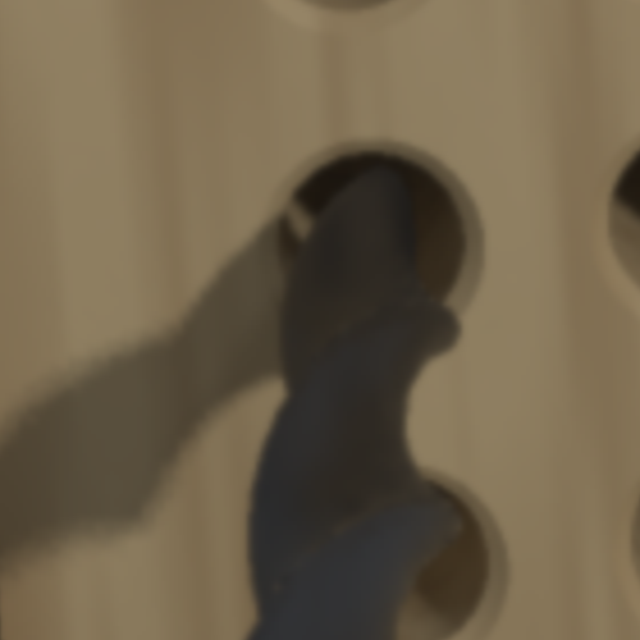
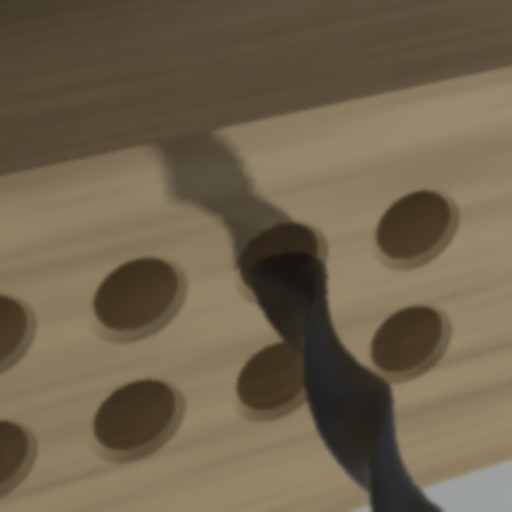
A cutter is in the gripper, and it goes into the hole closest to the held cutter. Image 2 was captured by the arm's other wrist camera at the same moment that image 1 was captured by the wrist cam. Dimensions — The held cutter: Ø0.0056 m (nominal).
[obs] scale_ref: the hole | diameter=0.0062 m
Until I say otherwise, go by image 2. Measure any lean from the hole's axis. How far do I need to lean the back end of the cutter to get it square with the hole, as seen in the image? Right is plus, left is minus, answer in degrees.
-2°

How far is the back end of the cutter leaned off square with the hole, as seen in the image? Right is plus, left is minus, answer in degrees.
2°

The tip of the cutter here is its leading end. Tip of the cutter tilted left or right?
Left

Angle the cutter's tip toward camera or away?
toward
